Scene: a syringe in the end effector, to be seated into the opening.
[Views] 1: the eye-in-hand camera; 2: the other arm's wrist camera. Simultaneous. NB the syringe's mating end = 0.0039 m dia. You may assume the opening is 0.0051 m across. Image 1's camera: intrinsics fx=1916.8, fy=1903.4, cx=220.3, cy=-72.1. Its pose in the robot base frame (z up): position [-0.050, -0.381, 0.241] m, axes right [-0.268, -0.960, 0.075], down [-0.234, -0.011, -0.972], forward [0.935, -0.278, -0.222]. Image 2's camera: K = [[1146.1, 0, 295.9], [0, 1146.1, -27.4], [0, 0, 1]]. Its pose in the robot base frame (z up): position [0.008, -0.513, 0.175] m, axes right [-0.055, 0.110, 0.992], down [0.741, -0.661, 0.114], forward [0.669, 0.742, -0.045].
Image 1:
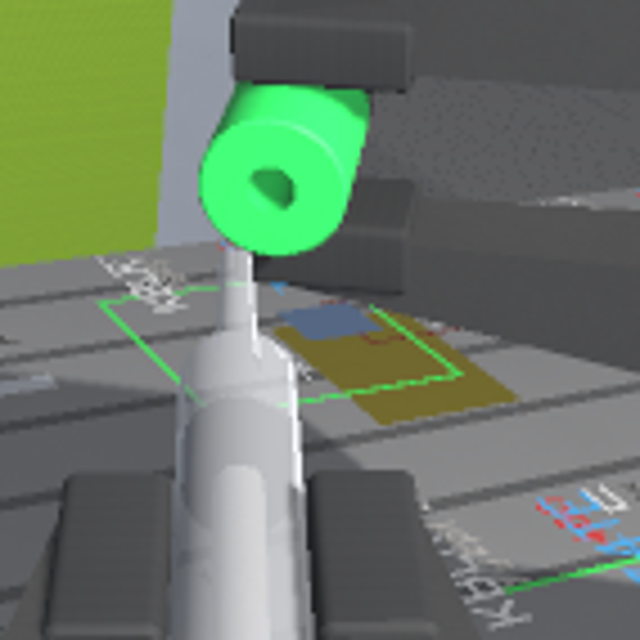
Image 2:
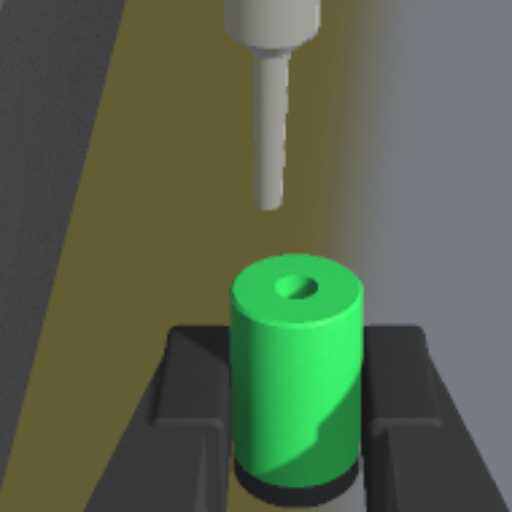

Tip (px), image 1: [235, 262]
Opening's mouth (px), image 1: [271, 190]
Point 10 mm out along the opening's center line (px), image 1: [255, 234]
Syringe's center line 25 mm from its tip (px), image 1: [237, 394]
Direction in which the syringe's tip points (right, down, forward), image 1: [0.00, -0.28, 0.96]
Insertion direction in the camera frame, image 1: [0.18, -0.30, 0.94]
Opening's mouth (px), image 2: [296, 286]
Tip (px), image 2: [268, 201]
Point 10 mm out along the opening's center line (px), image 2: [296, 207]
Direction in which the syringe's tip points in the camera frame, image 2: [-0.03, 0.90, 0.44]
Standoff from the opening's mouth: 9.8 mm
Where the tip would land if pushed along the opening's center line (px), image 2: [268, 277]
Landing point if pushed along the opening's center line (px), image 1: [252, 217]

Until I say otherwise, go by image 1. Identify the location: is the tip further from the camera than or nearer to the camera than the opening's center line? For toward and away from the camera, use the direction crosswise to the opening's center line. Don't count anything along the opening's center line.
Further

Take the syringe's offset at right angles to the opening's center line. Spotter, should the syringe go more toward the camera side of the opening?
Yes

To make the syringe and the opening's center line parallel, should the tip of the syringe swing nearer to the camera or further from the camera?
Nearer

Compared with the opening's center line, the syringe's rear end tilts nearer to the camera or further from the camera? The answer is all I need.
Nearer

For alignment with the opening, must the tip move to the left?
No

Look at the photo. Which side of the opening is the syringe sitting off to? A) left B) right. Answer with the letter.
A

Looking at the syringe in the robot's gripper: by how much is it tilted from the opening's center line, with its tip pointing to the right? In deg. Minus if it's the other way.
-9.2

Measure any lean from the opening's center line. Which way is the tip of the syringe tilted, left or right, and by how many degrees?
Left, 9.2 degrees
